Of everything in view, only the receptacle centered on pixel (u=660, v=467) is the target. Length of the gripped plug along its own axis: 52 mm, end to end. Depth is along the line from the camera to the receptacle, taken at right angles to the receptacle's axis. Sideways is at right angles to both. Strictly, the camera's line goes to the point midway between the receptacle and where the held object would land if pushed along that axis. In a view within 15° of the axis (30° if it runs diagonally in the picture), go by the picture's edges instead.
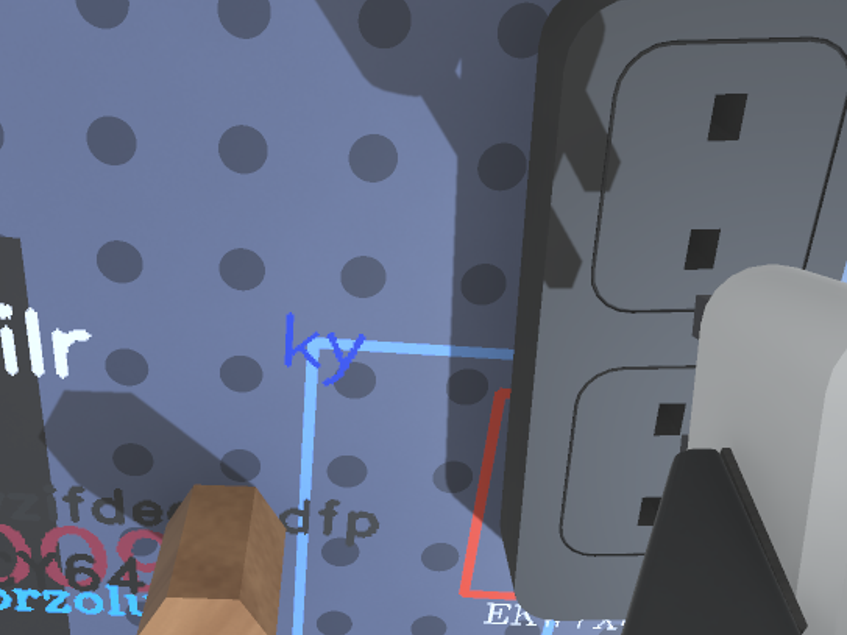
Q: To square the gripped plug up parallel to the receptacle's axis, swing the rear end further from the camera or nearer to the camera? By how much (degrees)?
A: 12.6° further
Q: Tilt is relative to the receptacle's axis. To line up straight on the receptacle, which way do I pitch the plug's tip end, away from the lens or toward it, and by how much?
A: Toward the lens, 12.6°
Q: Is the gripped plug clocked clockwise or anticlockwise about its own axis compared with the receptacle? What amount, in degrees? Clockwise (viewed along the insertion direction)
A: 1.4° clockwise
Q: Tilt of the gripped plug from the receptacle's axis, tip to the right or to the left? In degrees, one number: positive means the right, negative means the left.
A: -8.2
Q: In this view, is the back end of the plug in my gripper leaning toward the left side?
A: No
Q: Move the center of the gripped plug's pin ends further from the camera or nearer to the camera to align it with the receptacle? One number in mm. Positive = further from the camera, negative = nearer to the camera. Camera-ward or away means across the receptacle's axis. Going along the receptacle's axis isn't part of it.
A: +30.3
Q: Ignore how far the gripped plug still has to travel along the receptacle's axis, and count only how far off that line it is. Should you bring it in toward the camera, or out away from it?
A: Out away from it
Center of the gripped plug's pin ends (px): (698, 384)
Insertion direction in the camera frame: [0.00, -0.50, 0.87]
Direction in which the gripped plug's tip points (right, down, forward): [0.00, -0.26, 0.97]
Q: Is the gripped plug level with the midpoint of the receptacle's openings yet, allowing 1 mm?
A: No
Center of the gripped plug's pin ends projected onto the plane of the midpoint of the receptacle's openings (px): (655, 319)
